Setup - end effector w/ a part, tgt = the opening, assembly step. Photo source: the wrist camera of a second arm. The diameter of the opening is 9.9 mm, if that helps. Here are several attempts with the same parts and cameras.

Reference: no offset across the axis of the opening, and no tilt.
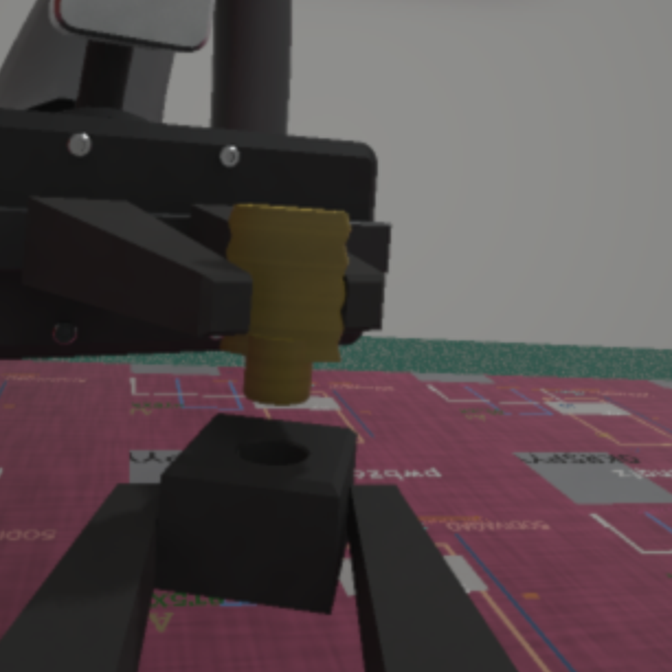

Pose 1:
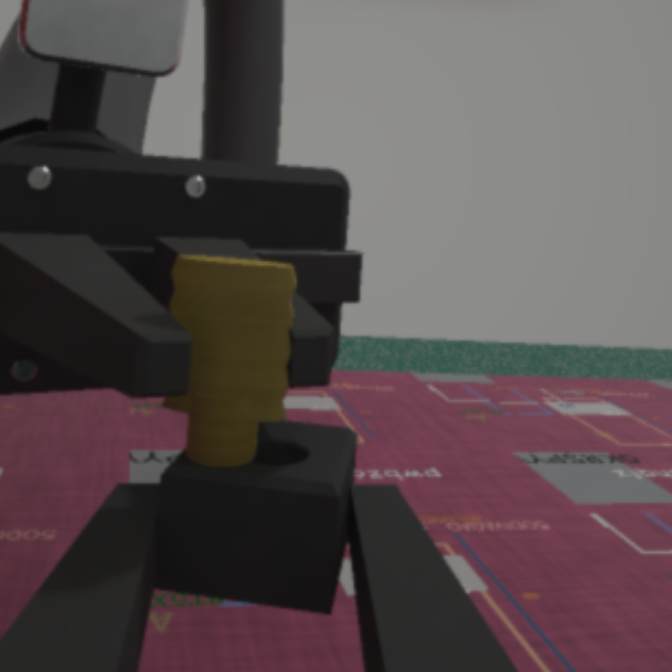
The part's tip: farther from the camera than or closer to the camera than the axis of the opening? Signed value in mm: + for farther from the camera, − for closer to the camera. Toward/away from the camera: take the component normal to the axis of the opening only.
-2.5
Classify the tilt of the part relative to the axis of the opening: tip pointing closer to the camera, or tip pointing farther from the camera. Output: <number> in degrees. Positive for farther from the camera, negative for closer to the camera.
0.0
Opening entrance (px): (272, 451)
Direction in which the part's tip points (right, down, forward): [-0.07, 1.00, -0.02]
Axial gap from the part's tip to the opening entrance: 0.1 mm

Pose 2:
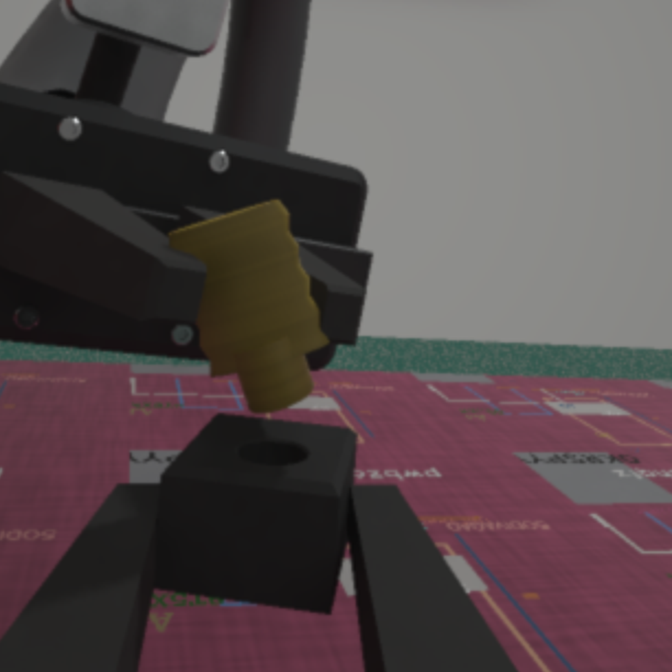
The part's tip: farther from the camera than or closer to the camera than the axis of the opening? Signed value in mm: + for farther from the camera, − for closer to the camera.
-2.2
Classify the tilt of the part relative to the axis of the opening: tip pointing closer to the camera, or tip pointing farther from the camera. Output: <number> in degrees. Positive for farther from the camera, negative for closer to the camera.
1.8
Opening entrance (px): (272, 451)
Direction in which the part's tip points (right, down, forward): [0.30, 0.95, 0.03]
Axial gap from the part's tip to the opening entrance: 8.0 mm

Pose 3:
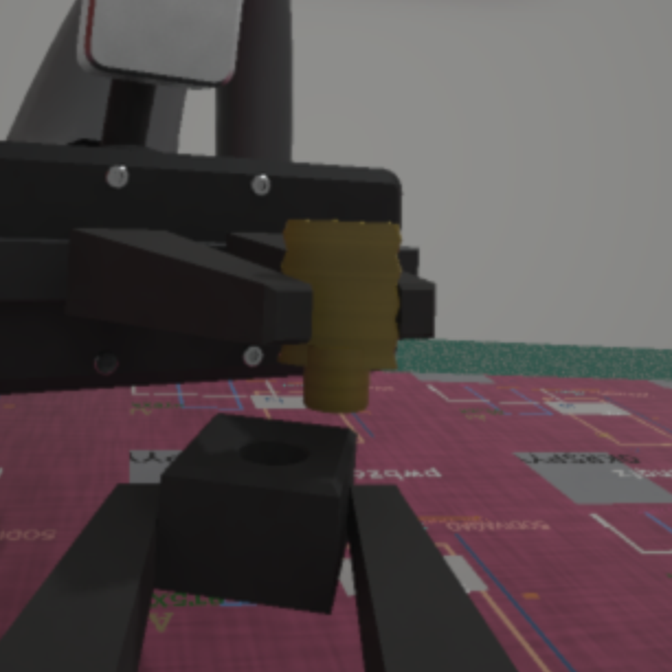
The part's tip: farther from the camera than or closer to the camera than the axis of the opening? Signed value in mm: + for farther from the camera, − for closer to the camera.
2.5
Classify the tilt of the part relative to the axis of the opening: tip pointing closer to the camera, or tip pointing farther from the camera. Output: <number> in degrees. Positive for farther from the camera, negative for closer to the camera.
-3.2
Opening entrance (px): (272, 451)
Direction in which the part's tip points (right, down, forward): [-0.04, 1.00, -0.07]
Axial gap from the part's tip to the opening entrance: 6.2 mm

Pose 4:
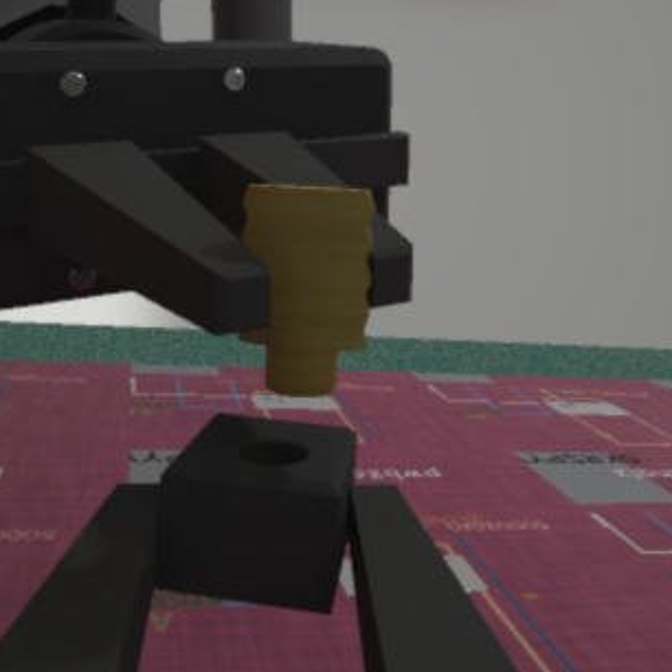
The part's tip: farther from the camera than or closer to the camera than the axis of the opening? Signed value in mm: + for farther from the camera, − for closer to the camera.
-6.6
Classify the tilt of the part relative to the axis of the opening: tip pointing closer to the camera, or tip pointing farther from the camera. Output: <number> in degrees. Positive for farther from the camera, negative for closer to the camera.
1.5
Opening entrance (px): (272, 451)
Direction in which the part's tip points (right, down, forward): [-0.04, 1.00, 0.01]
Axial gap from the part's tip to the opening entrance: 11.0 mm
